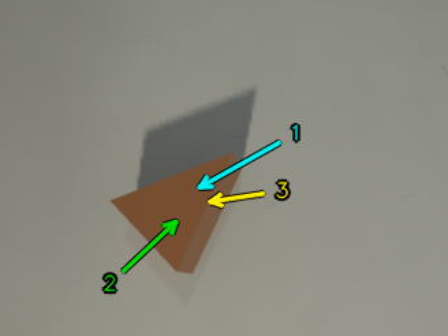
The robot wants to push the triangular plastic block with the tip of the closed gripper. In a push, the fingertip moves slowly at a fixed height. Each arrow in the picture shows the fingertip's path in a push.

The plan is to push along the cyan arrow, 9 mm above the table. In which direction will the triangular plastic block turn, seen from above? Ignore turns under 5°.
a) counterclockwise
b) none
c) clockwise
a
